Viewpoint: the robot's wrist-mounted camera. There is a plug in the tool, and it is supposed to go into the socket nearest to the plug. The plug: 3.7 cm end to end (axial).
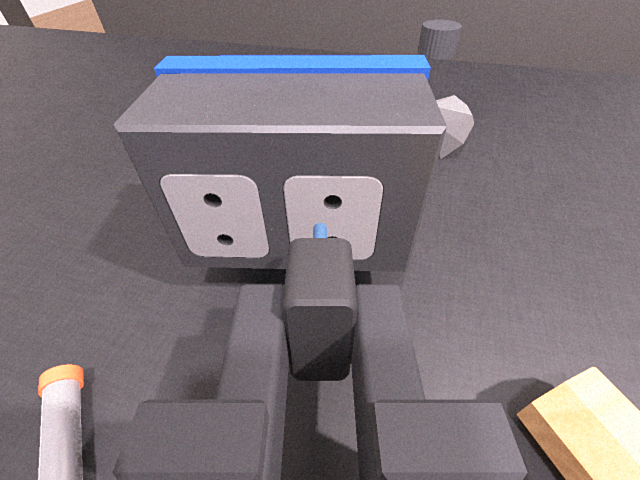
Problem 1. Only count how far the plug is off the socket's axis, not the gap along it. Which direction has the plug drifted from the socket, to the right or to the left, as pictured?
It has drifted to the left.
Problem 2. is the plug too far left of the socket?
yes
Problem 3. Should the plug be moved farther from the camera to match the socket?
No
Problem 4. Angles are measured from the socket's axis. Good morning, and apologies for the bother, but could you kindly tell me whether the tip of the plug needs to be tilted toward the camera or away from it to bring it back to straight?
Toward
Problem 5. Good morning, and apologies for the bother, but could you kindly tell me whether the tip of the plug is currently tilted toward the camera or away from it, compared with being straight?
Away
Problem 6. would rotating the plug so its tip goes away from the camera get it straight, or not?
no
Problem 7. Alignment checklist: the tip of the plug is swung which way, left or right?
left
